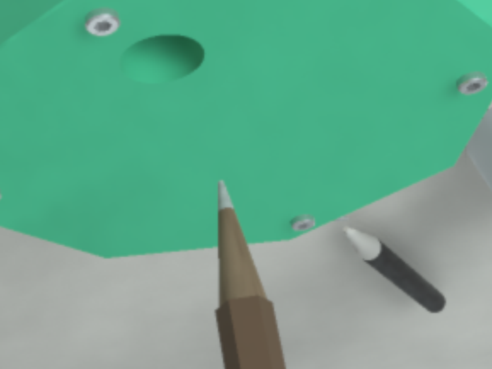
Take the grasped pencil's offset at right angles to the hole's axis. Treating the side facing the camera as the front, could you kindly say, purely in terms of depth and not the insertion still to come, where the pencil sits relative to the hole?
Behind it
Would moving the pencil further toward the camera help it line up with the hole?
Yes
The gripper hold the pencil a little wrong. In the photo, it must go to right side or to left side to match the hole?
Left side
